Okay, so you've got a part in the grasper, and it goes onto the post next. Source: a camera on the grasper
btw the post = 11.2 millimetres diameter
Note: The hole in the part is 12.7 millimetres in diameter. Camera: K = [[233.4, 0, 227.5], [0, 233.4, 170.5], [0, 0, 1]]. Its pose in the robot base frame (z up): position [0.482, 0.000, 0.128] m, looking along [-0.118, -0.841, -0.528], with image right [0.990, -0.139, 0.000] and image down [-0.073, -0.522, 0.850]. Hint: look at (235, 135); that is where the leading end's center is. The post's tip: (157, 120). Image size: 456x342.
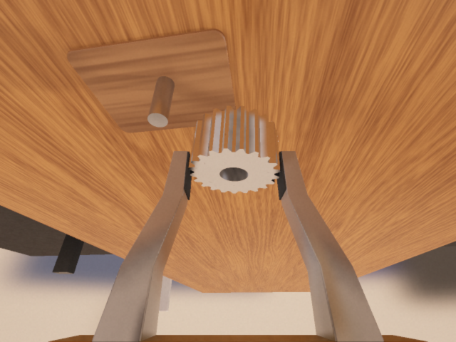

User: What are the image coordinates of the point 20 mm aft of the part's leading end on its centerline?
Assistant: (234, 171)
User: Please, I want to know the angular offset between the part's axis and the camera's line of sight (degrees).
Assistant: 52°
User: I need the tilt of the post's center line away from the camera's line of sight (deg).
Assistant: 48°
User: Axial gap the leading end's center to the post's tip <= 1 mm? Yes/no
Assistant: No
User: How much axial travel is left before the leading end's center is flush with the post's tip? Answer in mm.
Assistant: 19 mm
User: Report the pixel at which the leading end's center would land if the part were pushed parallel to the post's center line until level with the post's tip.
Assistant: (234, 108)
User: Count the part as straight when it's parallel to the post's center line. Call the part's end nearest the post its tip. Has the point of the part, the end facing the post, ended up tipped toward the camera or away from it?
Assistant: Toward the camera
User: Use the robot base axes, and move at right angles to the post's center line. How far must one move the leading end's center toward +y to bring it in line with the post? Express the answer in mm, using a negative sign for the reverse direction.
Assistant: -3
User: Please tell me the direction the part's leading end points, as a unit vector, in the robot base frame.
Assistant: [0.05, 0.03, -1.00]
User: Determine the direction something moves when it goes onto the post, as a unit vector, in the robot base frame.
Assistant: [0.00, 0.00, -1.00]
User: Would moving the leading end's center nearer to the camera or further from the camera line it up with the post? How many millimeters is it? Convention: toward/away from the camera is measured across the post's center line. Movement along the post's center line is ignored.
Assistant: Further, 17 mm
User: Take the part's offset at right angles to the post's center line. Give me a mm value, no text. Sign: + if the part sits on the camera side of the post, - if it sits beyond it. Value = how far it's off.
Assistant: 17
